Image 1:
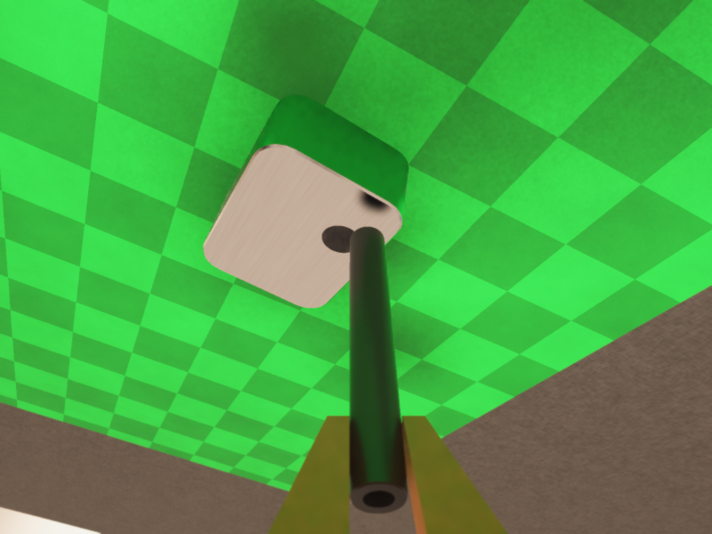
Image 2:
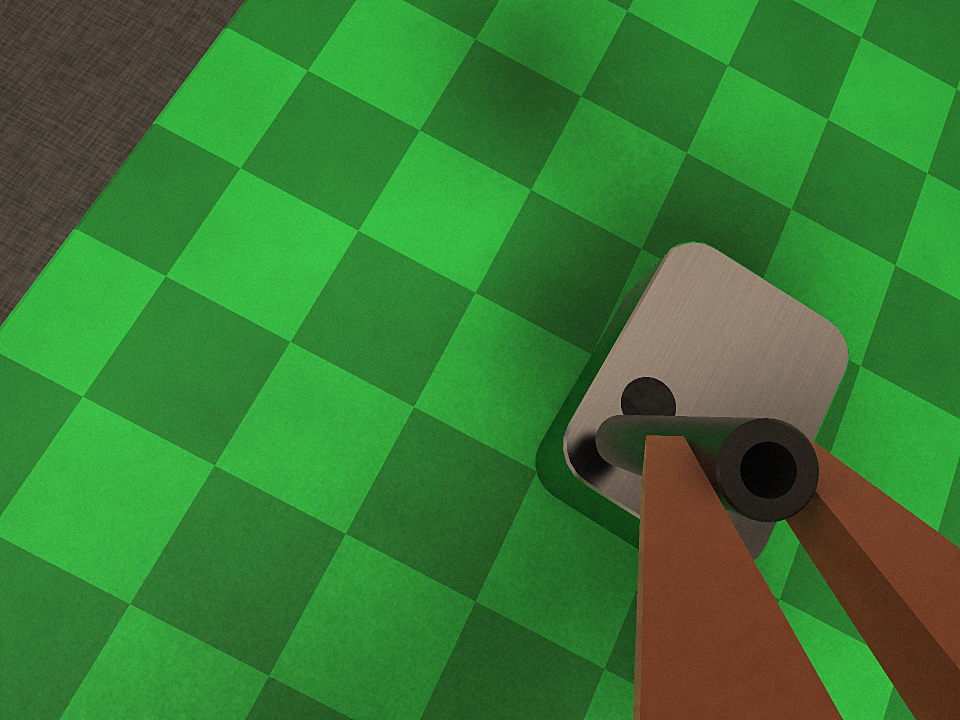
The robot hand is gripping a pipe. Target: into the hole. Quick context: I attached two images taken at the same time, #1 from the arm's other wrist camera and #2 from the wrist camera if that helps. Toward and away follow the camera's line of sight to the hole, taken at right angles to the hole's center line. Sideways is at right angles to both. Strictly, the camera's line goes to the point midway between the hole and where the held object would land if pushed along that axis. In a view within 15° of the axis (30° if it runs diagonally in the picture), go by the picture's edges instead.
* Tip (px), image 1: (367, 241)
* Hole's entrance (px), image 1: (340, 239)
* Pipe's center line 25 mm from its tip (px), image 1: (369, 284)
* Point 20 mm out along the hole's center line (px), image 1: (331, 278)
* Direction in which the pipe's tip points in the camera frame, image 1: [-0.01, -0.60, 0.80]
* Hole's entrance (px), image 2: (648, 405)
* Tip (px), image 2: (621, 440)
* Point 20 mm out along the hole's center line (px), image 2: (678, 387)
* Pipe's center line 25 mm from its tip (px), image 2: (642, 444)
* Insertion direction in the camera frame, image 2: [-0.16, 0.26, 0.95]
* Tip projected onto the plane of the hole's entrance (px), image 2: (607, 447)
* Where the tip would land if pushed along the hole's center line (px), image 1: (370, 221)
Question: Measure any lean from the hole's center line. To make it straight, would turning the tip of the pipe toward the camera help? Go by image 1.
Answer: Yes
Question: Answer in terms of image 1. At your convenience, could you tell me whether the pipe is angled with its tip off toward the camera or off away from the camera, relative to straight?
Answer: Away
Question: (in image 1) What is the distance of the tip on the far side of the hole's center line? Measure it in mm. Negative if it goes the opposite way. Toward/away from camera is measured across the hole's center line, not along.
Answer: -13.1
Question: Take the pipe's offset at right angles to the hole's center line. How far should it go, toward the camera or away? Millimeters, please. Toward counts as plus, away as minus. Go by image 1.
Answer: -13.1 mm
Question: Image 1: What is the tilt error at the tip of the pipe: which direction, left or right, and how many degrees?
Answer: Left, 7°
